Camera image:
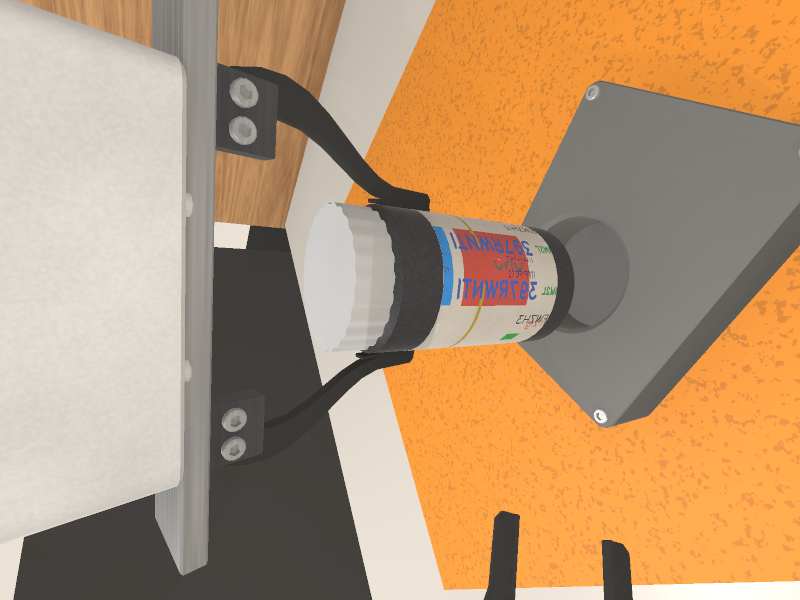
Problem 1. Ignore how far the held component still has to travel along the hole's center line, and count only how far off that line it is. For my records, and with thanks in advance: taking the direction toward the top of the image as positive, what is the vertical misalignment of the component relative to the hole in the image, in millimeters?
-6.3 mm
